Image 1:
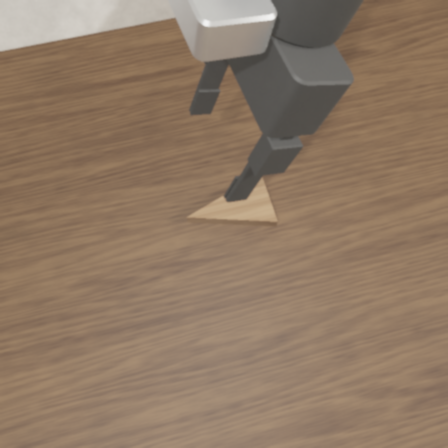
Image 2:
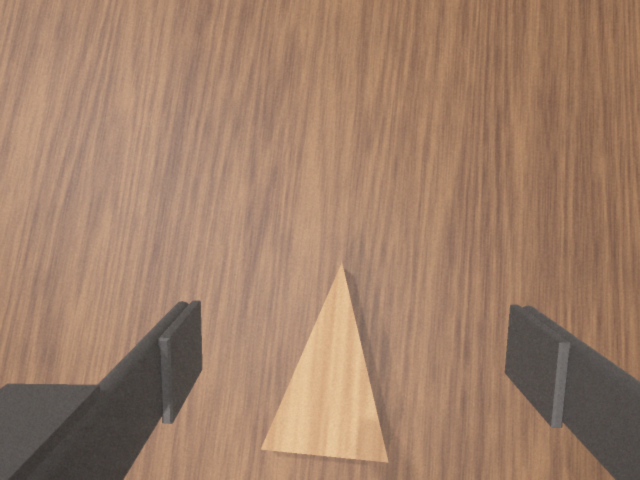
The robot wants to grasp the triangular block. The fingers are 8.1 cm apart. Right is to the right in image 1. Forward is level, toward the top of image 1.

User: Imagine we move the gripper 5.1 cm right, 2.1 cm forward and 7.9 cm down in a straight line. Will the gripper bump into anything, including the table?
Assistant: No.
